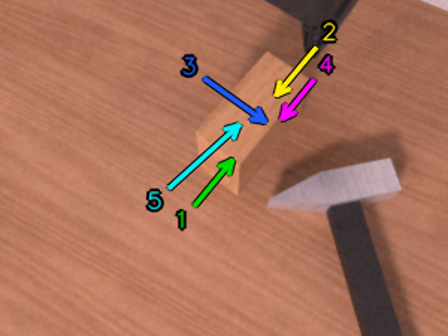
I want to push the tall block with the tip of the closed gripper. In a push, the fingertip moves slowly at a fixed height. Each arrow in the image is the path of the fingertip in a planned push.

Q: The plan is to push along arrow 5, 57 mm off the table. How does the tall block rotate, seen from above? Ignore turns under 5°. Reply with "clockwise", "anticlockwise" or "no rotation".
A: no rotation
